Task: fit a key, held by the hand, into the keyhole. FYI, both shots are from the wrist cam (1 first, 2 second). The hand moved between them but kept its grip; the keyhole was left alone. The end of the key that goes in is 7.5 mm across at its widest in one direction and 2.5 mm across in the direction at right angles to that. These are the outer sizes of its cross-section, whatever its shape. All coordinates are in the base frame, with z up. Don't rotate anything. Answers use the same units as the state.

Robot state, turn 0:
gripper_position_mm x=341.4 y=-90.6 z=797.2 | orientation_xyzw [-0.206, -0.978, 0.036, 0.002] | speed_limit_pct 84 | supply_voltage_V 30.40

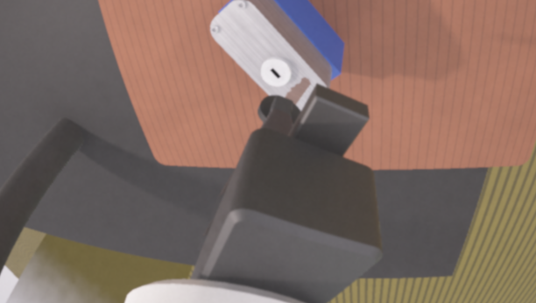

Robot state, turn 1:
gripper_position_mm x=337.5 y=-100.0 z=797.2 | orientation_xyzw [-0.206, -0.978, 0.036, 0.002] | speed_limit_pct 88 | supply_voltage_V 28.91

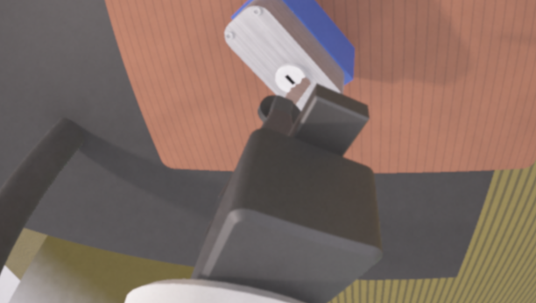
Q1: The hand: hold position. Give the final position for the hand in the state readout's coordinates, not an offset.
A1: x=337.5 y=-100.0 z=797.2
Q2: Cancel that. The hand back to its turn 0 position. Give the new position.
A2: x=341.4 y=-90.6 z=797.2
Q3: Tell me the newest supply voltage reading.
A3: 28.91 V
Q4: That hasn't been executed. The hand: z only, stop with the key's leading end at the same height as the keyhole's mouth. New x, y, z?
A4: x=337.5 y=-100.0 z=776.0
